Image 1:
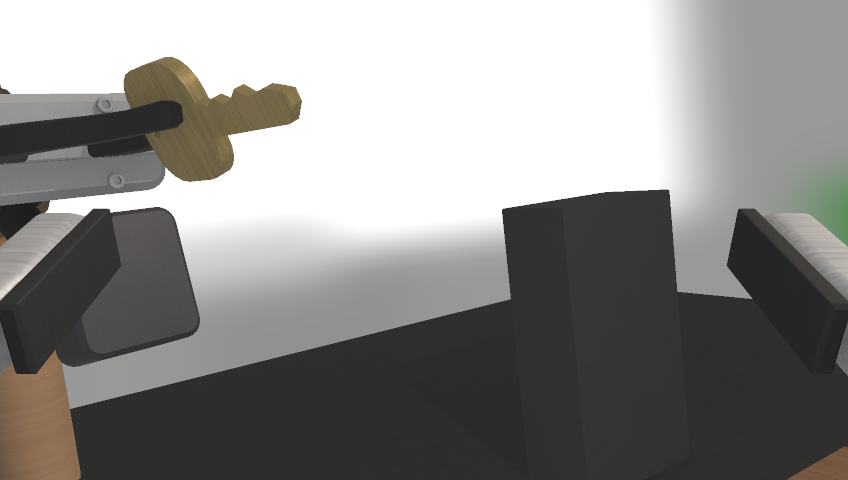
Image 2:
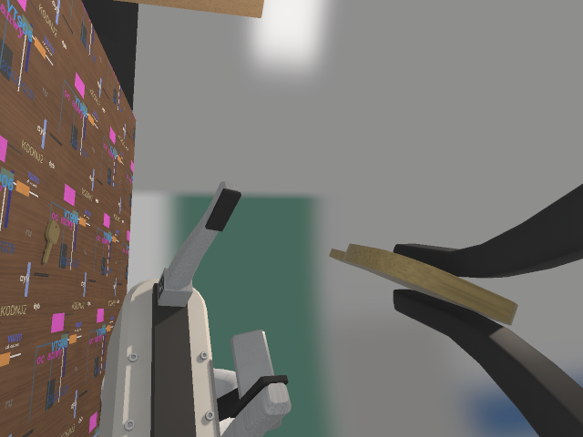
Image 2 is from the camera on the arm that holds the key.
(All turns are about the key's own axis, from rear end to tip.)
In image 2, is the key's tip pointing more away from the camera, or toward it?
away
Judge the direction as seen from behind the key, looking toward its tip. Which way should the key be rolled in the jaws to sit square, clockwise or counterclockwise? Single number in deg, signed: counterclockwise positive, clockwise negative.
23
